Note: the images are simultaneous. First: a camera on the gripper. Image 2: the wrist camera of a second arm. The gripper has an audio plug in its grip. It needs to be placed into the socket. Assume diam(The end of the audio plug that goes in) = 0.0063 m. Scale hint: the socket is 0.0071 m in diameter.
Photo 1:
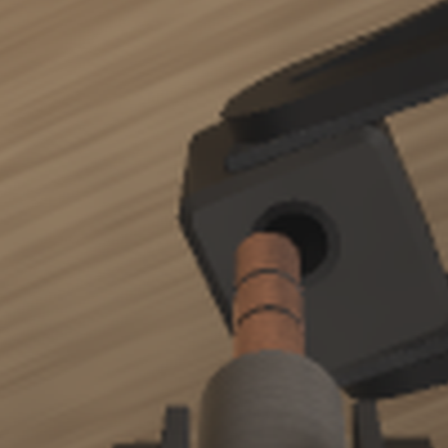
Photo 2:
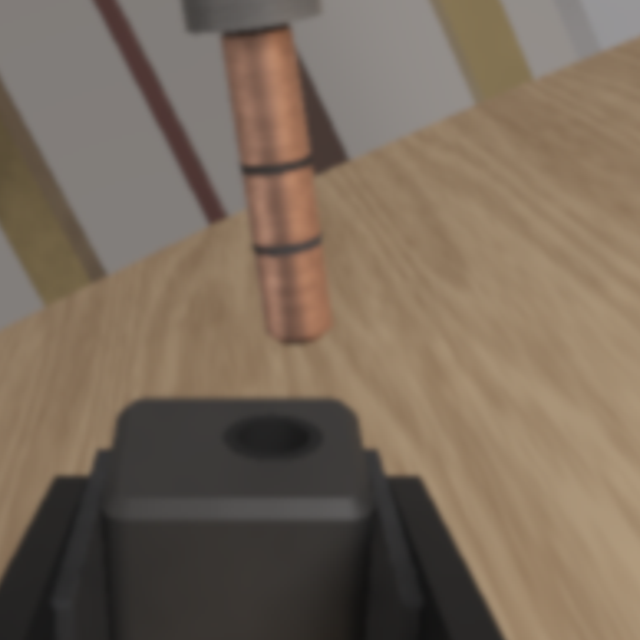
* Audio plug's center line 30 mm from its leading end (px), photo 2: x=254, y=21
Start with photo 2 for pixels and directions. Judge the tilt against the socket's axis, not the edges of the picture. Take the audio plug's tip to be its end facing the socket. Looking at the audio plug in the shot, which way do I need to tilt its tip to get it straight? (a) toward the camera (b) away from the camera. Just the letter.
b
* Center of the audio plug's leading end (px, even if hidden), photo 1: x=266, y=257
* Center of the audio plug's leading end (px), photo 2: x=300, y=336
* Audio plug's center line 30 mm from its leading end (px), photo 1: x=270, y=413
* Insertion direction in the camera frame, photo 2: [0.00, 0.84, 0.54]
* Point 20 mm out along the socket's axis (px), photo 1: x=298, y=304
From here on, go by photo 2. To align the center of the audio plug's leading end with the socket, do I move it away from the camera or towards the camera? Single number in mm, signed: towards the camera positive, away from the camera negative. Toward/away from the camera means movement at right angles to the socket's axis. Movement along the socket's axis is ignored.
2
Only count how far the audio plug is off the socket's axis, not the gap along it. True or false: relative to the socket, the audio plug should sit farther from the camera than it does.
False
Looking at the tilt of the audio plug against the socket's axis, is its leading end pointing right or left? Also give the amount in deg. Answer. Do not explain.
Right, 9°
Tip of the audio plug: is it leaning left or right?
Right.
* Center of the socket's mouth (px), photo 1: x=294, y=245
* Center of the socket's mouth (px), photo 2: x=273, y=437
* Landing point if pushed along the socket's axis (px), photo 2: x=298, y=427
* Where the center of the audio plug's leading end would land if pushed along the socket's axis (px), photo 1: x=266, y=231
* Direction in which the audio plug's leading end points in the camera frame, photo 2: [0.15, 0.86, 0.49]
